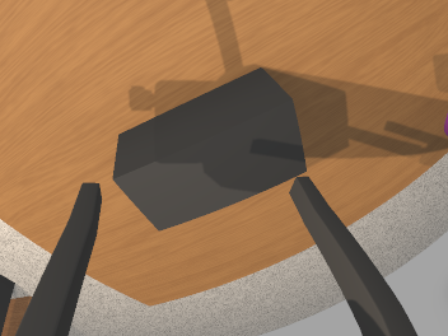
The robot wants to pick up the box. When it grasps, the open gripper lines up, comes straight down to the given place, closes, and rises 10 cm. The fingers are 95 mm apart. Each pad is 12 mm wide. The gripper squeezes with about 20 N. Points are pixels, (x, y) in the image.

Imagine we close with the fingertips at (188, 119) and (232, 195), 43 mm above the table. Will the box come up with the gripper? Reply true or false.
true
